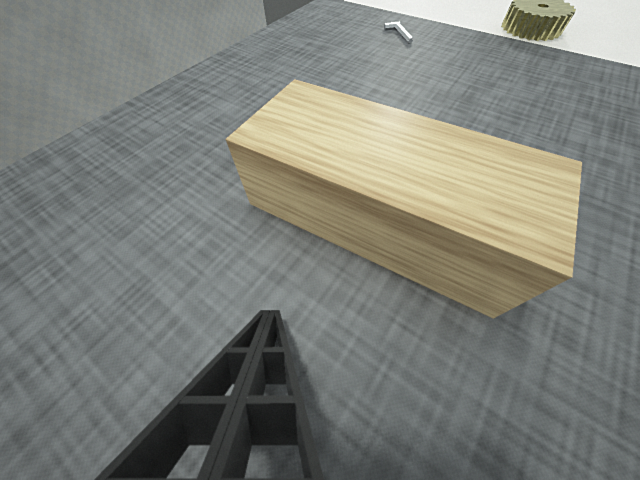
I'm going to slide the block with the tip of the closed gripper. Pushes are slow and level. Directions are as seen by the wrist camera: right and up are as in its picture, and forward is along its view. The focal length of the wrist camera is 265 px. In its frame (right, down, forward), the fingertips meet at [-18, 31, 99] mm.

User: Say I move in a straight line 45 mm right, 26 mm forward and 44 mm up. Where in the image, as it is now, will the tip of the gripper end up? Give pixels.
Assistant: [376, 212]

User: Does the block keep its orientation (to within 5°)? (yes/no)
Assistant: yes
